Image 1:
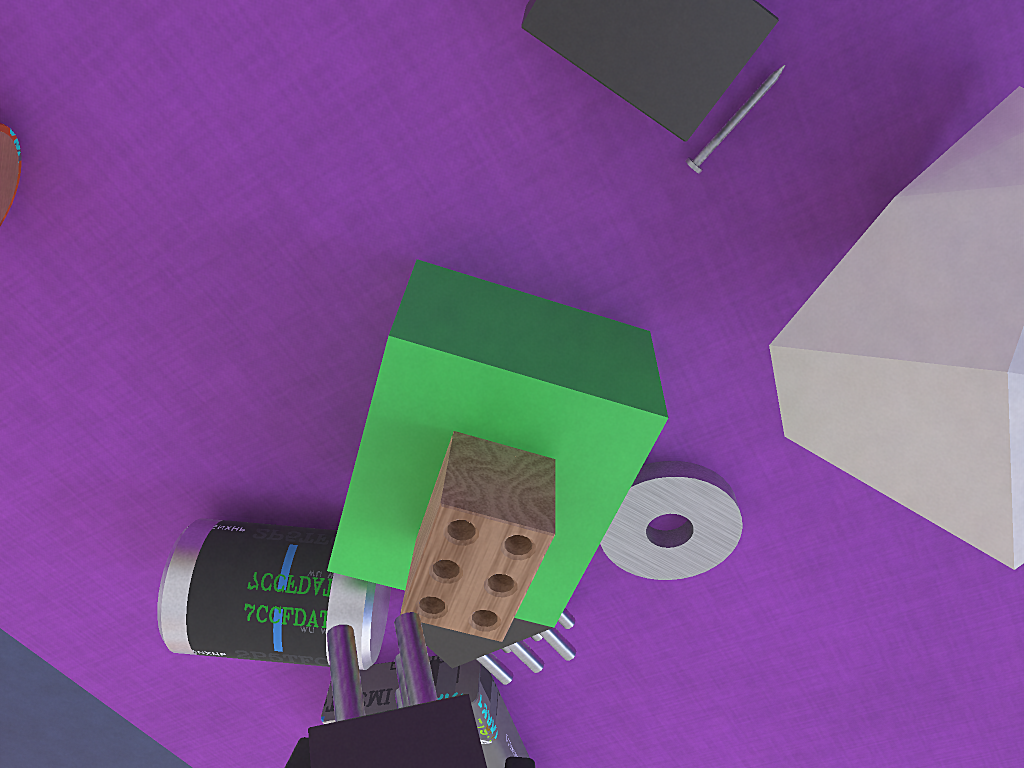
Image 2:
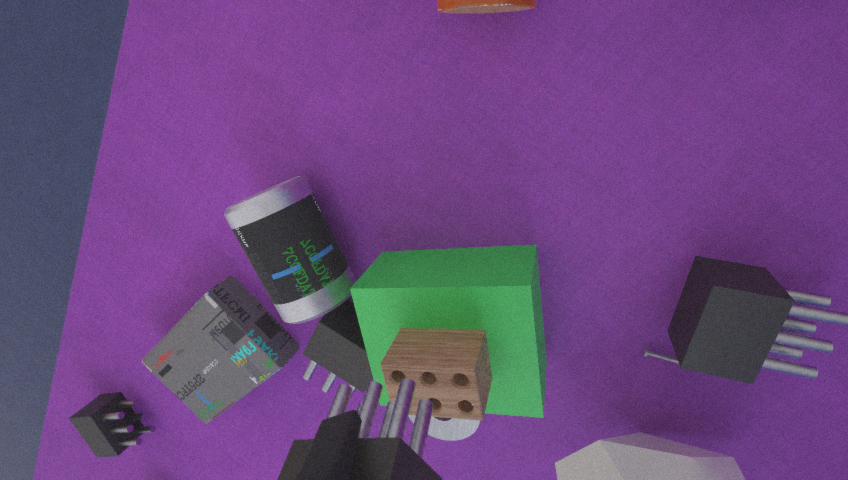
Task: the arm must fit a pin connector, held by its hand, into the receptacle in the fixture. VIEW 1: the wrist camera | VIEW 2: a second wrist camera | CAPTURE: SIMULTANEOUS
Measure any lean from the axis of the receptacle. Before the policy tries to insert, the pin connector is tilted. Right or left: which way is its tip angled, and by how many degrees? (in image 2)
Left, 10 degrees

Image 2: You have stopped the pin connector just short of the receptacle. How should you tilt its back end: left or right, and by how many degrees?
Left, 10°

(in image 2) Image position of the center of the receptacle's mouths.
[431, 392]

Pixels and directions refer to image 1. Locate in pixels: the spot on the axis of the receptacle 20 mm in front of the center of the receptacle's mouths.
[463, 660]

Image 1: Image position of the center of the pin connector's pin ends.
[375, 663]

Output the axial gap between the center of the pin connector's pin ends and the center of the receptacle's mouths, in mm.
19.8 mm

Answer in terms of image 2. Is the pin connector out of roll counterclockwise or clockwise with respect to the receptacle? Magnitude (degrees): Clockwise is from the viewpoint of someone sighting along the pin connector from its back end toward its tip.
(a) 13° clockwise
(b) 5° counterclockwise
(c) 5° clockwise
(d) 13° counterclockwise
d

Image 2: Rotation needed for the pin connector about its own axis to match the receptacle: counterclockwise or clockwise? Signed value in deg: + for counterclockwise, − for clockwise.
-13

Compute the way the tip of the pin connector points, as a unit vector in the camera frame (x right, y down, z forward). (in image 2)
[0.20, -0.67, 0.71]

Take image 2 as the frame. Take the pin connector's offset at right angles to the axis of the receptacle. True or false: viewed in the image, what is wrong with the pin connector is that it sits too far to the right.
False

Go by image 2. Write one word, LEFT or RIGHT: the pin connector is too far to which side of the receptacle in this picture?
LEFT

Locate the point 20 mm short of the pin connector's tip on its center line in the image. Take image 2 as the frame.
[367, 458]

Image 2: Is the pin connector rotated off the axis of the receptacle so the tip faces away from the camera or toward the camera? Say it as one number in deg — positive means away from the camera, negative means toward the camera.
-17

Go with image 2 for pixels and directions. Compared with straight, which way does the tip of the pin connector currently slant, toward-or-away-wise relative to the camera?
Toward the camera

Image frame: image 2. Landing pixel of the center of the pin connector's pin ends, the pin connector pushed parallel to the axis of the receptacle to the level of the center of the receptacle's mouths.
[404, 357]

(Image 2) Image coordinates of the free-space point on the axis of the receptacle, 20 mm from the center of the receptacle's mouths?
[414, 434]

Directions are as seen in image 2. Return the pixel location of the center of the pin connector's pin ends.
[385, 395]

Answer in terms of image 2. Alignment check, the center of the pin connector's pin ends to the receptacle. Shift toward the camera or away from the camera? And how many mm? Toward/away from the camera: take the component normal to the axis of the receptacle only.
Away, 10.0 mm

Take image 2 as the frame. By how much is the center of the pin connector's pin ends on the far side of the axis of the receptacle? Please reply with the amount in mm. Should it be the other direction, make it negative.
-10.0

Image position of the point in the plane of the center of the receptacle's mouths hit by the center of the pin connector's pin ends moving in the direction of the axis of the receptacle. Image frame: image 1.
[393, 583]

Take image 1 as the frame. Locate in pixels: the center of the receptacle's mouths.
[473, 578]

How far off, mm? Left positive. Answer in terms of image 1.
16.3 mm

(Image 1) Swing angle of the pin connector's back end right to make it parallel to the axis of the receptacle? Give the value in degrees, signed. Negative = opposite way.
-19

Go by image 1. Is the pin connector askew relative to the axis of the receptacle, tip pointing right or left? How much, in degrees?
Left, 19°

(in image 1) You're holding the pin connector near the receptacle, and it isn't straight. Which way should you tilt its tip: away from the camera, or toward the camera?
away
